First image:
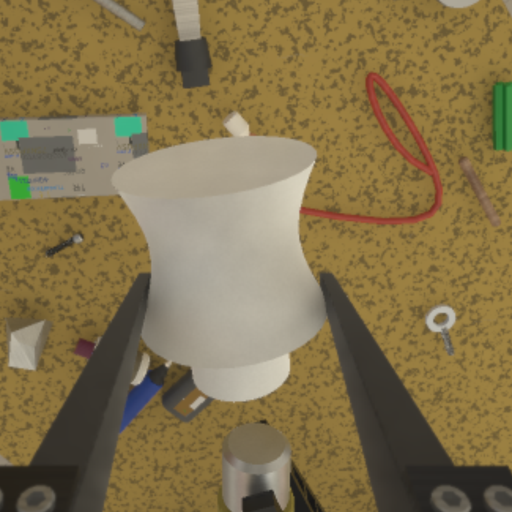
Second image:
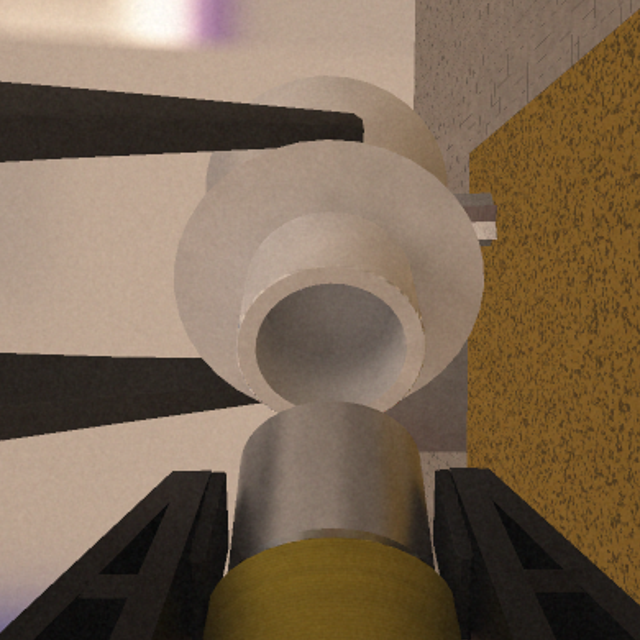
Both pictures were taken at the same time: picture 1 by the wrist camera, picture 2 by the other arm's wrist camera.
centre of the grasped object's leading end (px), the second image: [331, 350]
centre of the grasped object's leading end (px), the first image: [241, 369]
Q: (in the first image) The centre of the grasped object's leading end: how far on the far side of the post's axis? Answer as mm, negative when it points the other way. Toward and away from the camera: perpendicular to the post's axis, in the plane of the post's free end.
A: 0.0
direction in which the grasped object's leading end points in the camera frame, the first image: [0.12, 0.94, 0.31]
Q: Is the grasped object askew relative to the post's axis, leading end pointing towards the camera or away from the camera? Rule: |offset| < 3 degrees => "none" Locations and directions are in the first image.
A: none
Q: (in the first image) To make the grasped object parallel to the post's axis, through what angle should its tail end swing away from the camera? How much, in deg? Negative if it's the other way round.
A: +1
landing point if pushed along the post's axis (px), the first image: [240, 442]
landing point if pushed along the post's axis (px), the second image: [332, 484]
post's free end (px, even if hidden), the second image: [330, 456]
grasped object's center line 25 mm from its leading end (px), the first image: [232, 300]
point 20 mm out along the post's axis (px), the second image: [329, 358]
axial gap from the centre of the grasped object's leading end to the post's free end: 28.4 mm
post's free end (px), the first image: [256, 442]
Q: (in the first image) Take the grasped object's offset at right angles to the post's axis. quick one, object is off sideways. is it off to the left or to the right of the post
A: to the left
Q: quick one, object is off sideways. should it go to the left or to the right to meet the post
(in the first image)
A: to the right
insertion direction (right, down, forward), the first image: [0.00, 0.95, 0.30]
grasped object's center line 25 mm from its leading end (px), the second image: [329, 280]
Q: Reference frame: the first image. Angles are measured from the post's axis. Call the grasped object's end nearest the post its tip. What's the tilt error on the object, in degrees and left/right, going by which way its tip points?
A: 7° right
